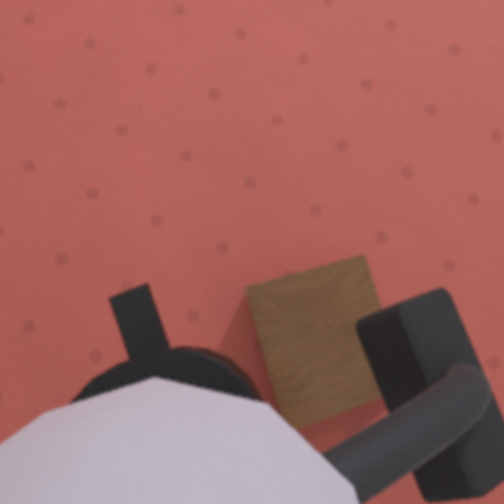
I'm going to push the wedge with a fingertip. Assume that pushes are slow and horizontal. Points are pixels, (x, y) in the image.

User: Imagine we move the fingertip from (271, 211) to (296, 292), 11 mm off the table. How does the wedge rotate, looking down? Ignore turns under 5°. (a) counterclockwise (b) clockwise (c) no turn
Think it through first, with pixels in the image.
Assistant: In the image, it goes mostly down.
The center of mass is at (310, 343).
The push's line passes through the center of mass.
Pushing down, through the center of mass, slides it with almost no turn.
Answer: c
